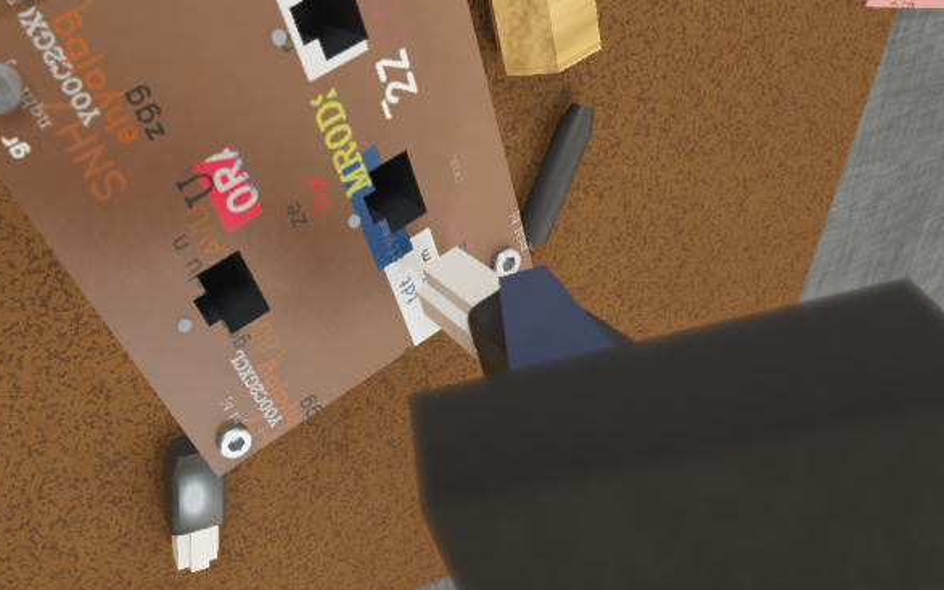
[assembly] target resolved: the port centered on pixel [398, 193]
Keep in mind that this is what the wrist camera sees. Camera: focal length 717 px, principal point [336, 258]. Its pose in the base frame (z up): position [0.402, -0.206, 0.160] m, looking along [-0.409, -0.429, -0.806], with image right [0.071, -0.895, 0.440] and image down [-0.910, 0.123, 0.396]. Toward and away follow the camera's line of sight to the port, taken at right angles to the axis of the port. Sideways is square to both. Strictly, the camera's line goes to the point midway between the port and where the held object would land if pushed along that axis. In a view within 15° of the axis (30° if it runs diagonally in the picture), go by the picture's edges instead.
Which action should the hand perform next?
Move the held Ethernet plug 7 mm up in the image and 14 mm towards the camera. Then slide it straight in.
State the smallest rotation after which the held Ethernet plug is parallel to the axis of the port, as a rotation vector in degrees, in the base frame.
[0, 0, 0]
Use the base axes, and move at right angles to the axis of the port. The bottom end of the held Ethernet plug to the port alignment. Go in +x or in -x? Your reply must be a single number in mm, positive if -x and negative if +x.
-14
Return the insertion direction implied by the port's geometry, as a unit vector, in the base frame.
[0.00, 0.00, -1.00]
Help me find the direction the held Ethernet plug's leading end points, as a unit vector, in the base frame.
[0.00, 0.00, -1.00]
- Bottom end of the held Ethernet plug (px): [447, 284]
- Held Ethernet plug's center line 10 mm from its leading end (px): [485, 312]
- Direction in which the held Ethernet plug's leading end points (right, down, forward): [-0.44, -0.40, 0.81]
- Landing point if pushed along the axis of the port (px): [426, 269]
